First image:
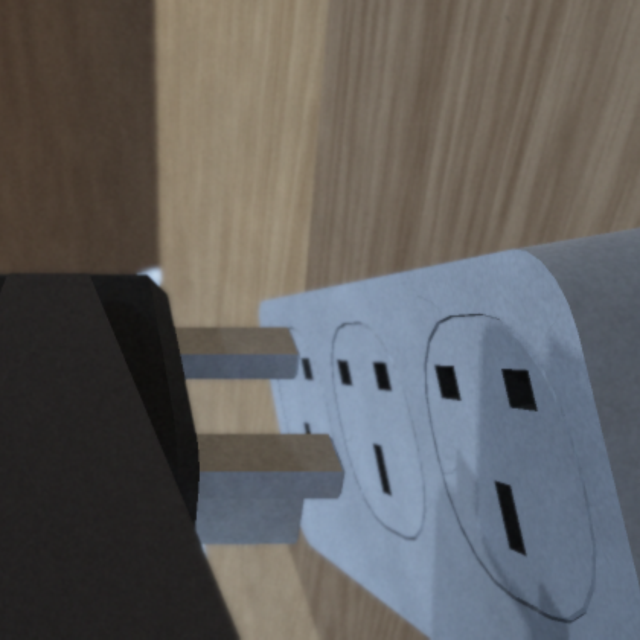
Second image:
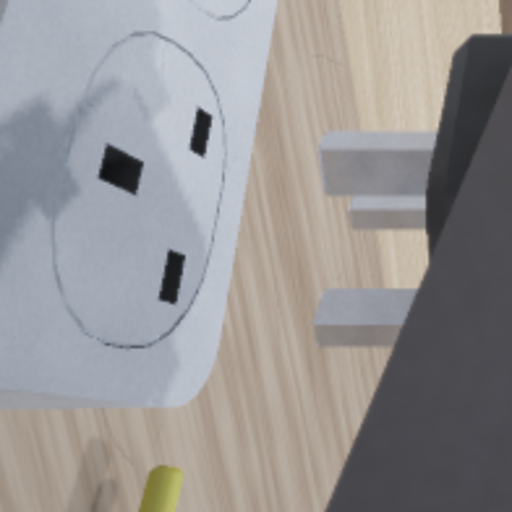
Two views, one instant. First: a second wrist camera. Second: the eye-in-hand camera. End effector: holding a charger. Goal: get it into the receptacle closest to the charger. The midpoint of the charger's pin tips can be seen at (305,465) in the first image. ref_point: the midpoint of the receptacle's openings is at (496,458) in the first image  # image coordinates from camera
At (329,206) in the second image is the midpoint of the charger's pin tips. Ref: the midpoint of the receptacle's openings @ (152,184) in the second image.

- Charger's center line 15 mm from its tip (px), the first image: (187,465)
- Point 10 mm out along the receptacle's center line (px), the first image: (421,471)
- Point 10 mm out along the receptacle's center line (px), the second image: (217,181)
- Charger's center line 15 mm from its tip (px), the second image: (436,206)
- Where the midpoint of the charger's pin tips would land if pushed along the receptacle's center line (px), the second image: (162,214)
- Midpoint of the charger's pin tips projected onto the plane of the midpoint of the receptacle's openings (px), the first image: (501,431)
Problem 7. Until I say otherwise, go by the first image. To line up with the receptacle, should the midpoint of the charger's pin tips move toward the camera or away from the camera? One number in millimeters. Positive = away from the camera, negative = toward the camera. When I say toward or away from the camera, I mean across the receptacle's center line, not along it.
3.9
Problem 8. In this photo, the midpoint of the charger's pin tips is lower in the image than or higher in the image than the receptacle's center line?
Higher
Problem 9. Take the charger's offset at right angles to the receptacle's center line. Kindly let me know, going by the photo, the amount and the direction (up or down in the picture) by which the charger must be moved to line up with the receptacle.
Down, 3.3 mm
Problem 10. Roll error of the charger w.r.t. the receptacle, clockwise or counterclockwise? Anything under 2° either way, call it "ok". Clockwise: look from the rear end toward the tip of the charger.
Clockwise
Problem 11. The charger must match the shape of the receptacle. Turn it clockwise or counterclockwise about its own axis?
Counterclockwise
